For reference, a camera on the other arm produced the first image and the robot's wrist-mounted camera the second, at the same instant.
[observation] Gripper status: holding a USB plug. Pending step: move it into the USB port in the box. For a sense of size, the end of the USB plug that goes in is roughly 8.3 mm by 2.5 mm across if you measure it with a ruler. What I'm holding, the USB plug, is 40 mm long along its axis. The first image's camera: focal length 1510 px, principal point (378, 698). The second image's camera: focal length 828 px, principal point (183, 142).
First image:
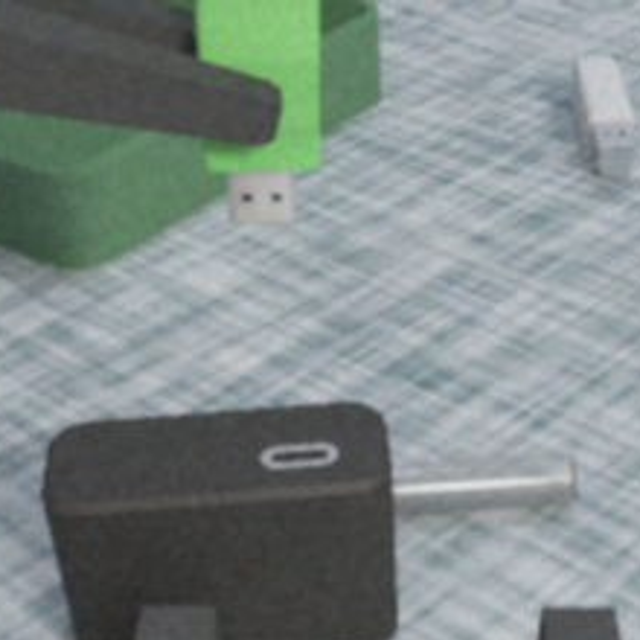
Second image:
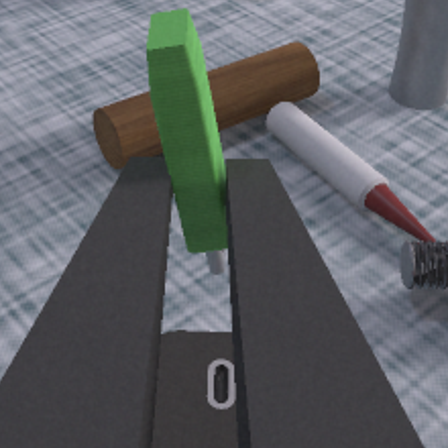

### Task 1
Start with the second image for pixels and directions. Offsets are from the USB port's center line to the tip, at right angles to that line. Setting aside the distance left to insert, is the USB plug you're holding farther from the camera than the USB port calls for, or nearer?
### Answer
Nearer
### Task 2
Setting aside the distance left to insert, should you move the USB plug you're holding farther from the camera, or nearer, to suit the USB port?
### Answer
Farther
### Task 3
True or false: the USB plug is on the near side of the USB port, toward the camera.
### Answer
True
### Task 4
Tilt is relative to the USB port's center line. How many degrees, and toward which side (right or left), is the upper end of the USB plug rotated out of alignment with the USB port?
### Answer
11° to the left
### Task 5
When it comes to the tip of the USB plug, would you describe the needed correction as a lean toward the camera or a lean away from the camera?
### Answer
Away
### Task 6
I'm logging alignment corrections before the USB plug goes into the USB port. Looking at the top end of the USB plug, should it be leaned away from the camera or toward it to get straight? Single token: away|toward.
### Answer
toward
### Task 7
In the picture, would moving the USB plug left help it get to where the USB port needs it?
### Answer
No
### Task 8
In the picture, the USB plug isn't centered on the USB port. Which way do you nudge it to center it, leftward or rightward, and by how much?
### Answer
Rightward, 1.5 mm
